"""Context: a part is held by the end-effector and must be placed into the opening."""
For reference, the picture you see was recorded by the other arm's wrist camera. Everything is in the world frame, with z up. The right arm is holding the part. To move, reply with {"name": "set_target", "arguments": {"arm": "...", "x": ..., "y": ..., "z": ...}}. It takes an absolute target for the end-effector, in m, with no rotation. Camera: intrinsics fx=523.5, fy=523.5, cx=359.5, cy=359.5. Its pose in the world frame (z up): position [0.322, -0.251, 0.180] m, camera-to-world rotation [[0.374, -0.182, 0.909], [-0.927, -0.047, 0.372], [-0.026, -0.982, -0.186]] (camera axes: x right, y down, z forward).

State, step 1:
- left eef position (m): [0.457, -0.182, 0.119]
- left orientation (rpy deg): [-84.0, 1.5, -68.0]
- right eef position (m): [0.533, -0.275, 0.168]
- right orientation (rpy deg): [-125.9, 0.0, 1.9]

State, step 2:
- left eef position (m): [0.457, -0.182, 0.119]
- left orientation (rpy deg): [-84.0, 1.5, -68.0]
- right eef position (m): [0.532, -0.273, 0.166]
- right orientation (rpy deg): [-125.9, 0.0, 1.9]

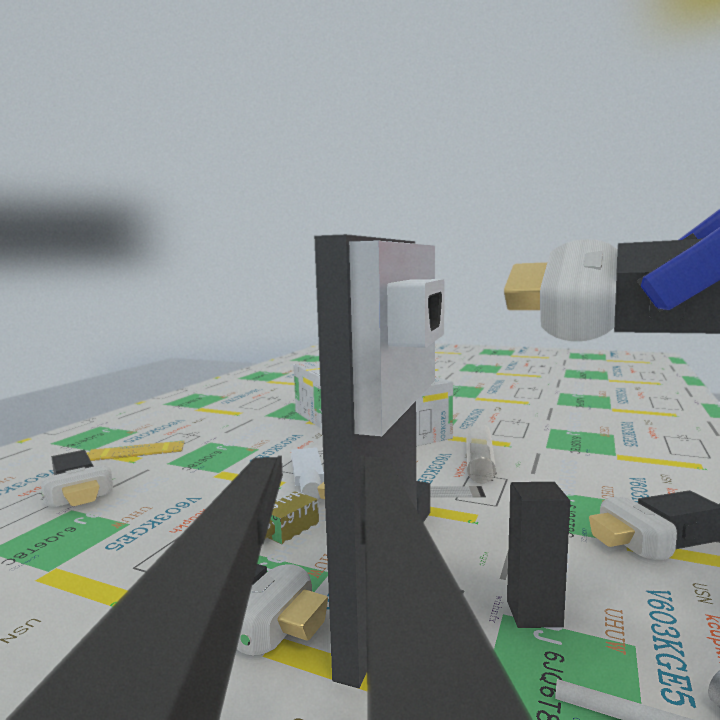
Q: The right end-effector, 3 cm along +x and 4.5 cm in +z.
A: {"name": "set_target", "arguments": {"arm": "right", "x": 0.562, "y": -0.273, "z": 0.211}}
